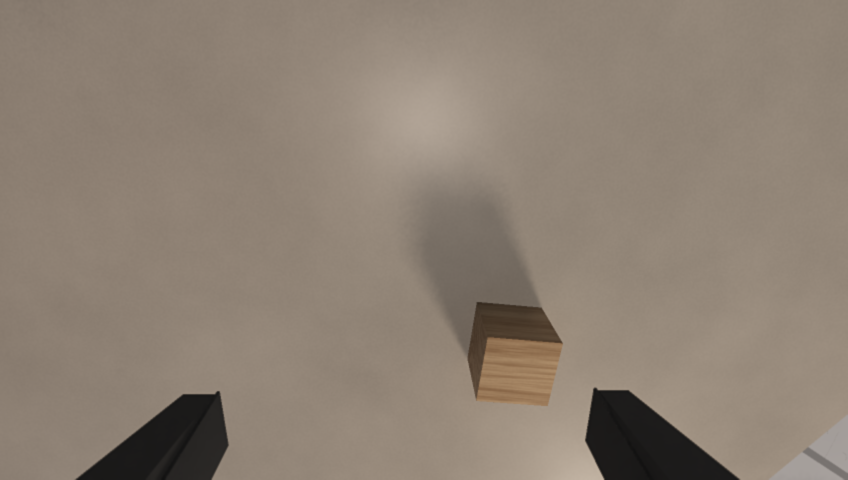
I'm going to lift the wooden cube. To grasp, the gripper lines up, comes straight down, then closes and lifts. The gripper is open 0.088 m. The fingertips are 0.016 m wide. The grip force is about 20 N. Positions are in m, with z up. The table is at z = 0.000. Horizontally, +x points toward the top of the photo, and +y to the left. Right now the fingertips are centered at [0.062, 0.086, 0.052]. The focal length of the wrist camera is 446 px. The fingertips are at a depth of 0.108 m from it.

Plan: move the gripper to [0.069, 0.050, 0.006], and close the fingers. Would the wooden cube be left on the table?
No

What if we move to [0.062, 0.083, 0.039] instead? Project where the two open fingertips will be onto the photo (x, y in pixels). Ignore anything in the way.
[254, 386] and [582, 383]

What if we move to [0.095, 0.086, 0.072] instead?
[151, 346] and [653, 343]

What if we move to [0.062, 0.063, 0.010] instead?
[345, 327] and [609, 325]
